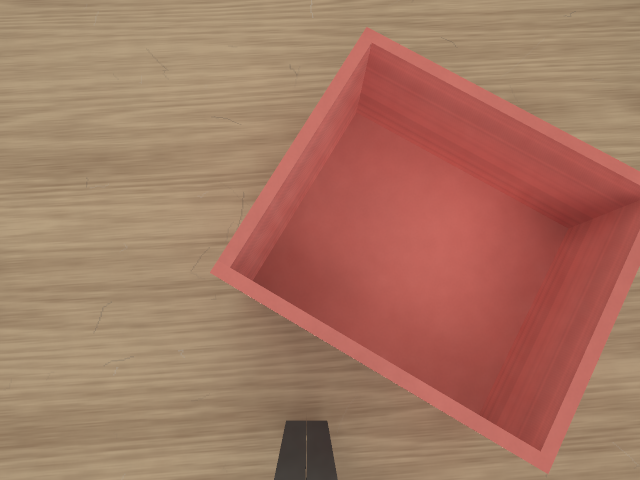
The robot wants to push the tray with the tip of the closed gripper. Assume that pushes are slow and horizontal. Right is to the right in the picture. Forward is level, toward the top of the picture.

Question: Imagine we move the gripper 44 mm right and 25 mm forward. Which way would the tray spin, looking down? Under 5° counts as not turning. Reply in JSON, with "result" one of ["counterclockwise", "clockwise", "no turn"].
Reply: {"result": "counterclockwise"}

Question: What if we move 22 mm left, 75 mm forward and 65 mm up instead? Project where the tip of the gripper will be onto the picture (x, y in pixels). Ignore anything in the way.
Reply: (216, 158)

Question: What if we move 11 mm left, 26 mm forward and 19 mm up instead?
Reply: (273, 357)

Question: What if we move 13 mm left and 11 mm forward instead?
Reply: (269, 399)

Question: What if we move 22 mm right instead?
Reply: (368, 432)
